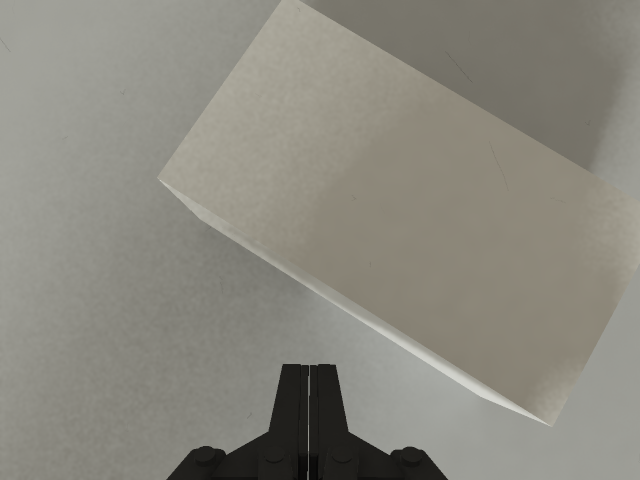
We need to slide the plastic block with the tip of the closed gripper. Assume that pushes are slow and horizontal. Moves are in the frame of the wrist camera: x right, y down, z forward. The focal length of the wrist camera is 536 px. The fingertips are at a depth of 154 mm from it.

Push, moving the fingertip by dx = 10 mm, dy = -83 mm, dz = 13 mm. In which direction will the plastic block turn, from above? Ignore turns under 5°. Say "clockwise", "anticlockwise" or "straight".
clockwise

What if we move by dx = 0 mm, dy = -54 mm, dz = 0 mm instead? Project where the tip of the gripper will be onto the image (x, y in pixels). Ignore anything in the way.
(309, 195)

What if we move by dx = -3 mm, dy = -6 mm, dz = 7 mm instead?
(301, 355)

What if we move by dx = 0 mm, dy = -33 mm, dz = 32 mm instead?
(310, 264)

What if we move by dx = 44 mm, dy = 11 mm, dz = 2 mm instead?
(461, 418)

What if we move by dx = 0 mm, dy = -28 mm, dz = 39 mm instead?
(311, 276)

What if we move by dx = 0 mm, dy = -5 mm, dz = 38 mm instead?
(311, 340)

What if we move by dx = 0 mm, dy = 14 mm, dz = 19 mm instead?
(310, 409)
